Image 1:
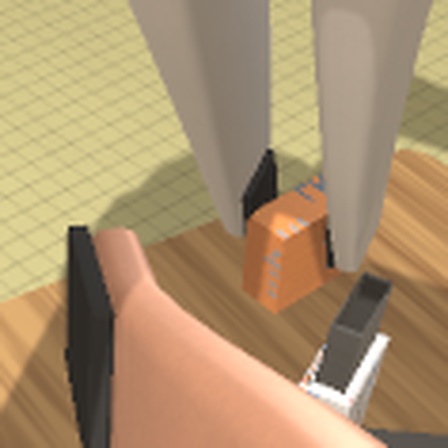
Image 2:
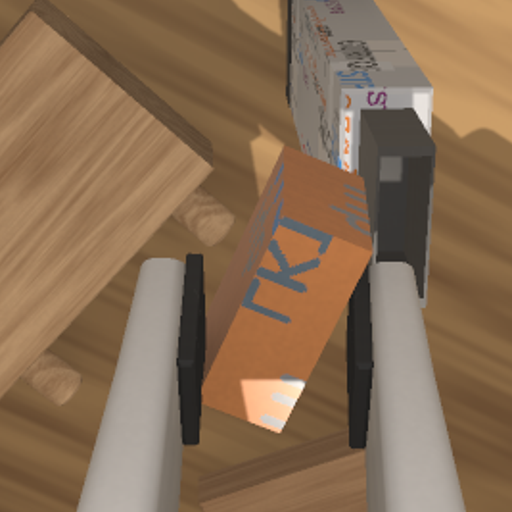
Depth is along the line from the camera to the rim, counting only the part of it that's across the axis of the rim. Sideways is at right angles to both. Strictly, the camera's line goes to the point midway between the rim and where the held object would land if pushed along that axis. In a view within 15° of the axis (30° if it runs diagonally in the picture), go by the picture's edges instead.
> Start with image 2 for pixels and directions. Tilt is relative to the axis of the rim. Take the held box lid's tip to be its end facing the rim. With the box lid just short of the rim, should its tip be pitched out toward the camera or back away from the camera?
Back away from the camera

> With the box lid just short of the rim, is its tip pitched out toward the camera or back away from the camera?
Out toward the camera

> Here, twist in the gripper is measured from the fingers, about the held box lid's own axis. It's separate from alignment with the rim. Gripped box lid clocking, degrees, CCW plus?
-23°

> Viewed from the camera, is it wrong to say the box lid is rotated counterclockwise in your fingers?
Yes

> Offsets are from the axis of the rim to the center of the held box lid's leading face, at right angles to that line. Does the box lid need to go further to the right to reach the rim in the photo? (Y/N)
Y

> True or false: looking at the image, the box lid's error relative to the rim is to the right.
False

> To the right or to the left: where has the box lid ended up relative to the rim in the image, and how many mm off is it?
To the left, 13.5 mm

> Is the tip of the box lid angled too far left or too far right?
Too far right

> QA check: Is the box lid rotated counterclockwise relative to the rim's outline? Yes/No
No

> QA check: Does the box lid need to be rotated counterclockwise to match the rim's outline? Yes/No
Yes

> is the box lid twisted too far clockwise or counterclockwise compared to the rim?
clockwise
